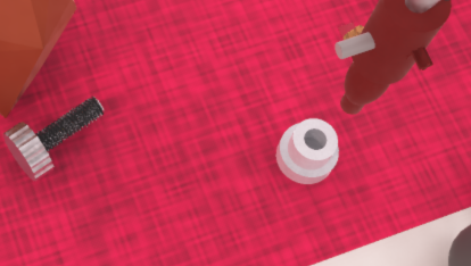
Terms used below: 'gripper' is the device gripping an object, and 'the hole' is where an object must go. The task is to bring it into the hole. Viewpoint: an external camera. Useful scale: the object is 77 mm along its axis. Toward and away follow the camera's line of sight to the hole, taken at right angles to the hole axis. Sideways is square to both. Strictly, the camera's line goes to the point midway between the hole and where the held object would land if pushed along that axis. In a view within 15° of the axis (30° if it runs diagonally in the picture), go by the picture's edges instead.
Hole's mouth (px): (315, 139)
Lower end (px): (351, 104)
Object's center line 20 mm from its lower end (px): (373, 69)
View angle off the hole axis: 27 deg
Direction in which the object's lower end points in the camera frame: [-0.03, 0.32, 0.95]
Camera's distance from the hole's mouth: 22.7 cm
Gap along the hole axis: 23.0 mm
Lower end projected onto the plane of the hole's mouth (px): (326, 143)
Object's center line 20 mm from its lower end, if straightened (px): (377, 63)
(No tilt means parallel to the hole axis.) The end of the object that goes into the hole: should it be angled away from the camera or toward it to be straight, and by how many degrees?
Toward the camera, 5°
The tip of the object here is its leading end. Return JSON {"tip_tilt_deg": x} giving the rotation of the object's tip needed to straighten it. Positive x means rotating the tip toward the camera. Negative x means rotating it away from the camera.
{"tip_tilt_deg": 5}
